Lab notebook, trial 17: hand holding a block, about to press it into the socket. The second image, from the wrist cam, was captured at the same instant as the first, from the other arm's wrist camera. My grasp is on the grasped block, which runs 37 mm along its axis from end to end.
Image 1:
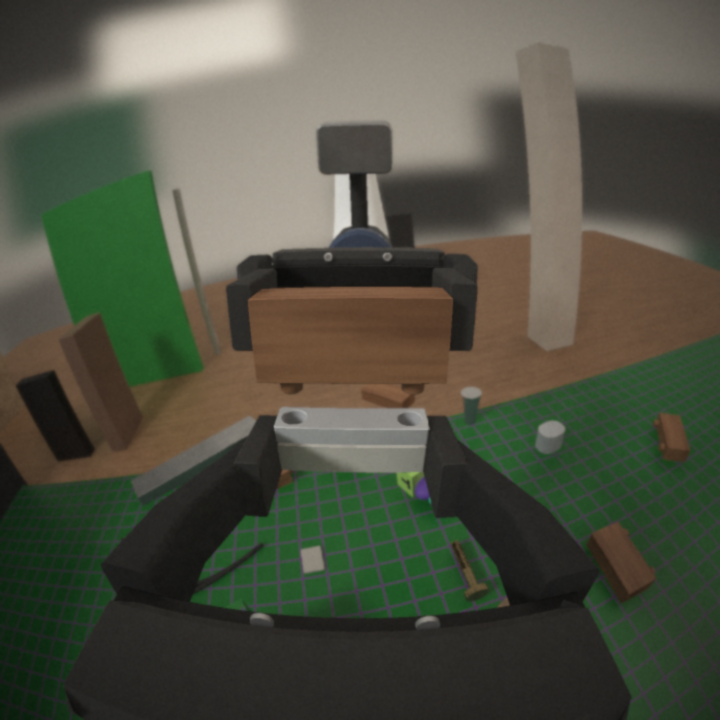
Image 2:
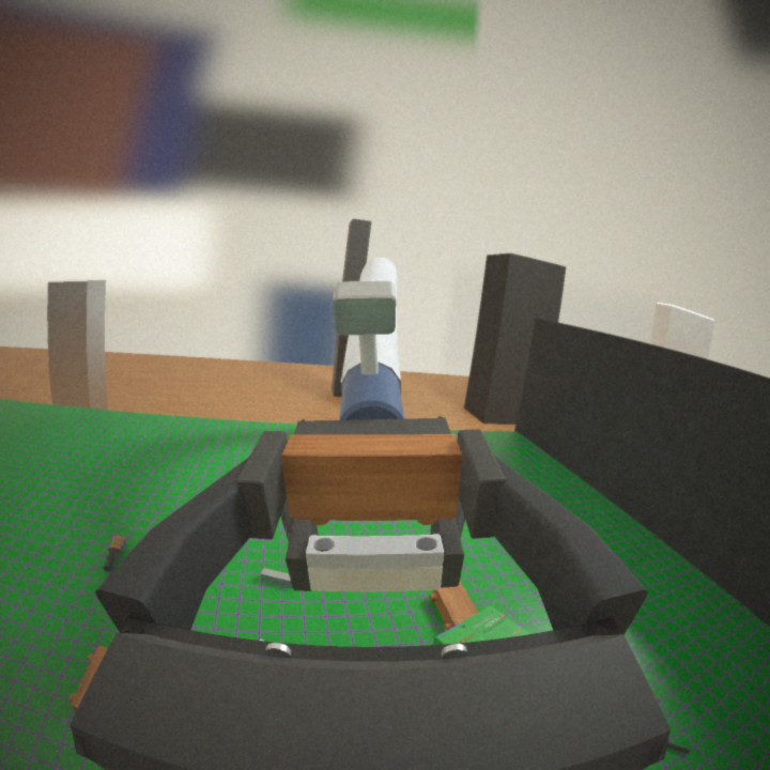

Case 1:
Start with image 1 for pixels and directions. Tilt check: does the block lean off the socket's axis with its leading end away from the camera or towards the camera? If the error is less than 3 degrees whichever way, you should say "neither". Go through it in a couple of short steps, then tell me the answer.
If it were straight, the block would be seen about 59° from end-on
It's seen about 63° from end-on
Its back end leans 63 - 59 = 4° away from the camera, so its leading end points towards the camera
So: Towards

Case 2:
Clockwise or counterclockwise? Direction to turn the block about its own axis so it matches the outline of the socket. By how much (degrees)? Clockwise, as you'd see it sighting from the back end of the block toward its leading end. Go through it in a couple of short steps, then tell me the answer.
Across its leading end, its midline runs from [281, 389] to [423, 390]
Matched to the socket, that would run from [281, 389] to [423, 390]
So it's rolled about 0°
So: 0 degrees

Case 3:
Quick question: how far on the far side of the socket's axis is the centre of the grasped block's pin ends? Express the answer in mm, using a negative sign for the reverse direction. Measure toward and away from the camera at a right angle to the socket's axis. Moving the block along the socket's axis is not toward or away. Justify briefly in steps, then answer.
Image 1: leading end at [351, 390], socket at [351, 418]
Image 2: leading end at [373, 520], socket at [374, 544]
Let g be the gap along the axis, d the offset away from image 1's camera, and s the offset to the right in image 1
s ≈ 0.3 mm
In image 1 it looks 10.3 mm out along the axis: 0.81 g + 0.58 d = 10.3
In image 2 it looks 10.3 mm out along the axis: 0.79 g - 0.61 d - 0.02 s = 10.3
Solving: g = 12.9 mm, d = -0.2 mm
So: -0.2
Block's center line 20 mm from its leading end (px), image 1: [351, 339]
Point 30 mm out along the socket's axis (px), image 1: [350, 348]
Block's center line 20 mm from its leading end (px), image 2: [372, 482]
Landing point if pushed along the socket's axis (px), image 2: [373, 544]
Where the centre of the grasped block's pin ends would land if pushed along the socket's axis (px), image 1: [352, 418]
